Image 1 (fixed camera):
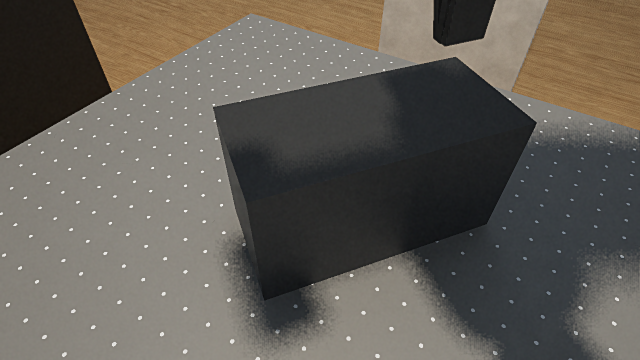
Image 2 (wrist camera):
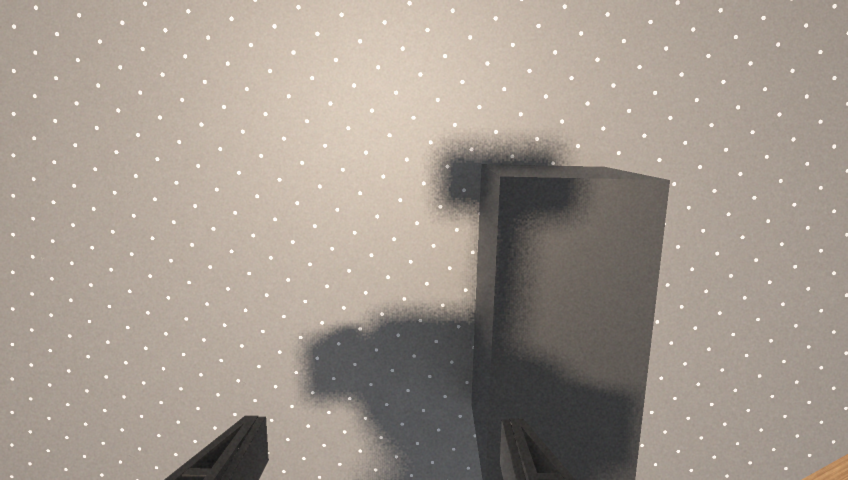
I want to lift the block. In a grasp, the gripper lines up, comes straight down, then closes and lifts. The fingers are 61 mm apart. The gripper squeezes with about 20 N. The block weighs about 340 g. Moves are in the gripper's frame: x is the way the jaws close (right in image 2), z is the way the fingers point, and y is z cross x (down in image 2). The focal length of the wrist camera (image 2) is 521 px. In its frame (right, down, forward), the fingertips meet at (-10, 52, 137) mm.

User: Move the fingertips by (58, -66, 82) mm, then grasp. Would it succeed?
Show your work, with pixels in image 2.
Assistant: Open fingertips: (472, 166) and (629, 167)
Their height above the table: 22 mm
Way in: clear.
The fingers overlap it by 41 mm from their tips.
Width at the pads: 52 mm
Once gripped, the pads press on it head-on.
Weight: about 340 g
Center of mass: (550, 315), 56 mm horizontally from the middle of where it's gripped
The pads can hold that.
Answer: Yes.
